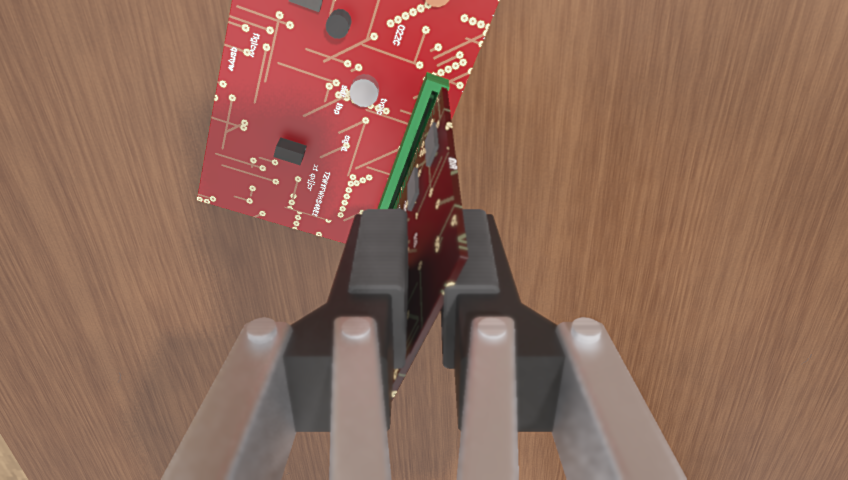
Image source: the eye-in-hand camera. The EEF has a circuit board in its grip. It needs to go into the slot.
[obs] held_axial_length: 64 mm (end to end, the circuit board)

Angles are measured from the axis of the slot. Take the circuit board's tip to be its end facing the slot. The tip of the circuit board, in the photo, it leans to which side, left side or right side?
left

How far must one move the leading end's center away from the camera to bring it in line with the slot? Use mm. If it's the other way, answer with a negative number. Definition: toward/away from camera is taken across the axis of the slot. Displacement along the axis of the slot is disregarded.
5.0

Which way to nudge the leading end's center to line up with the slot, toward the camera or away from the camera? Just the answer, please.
Away

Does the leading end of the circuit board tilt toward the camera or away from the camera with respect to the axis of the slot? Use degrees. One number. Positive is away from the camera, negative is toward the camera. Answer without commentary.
-8

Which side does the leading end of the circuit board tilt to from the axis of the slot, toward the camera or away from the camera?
Toward

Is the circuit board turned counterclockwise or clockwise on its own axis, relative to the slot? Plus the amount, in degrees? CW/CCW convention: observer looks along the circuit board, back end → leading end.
0°

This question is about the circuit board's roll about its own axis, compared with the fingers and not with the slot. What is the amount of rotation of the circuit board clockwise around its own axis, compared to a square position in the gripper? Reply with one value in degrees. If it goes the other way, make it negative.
19
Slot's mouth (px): (408, 164)
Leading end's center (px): (415, 159)
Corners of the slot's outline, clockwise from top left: (431, 90), (438, 92), (387, 228), (381, 226)
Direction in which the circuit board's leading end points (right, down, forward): [-0.03, -0.65, 0.76]
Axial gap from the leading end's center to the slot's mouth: 7.5 mm
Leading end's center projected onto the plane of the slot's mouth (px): (415, 148)
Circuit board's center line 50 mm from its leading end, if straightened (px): (412, 260)
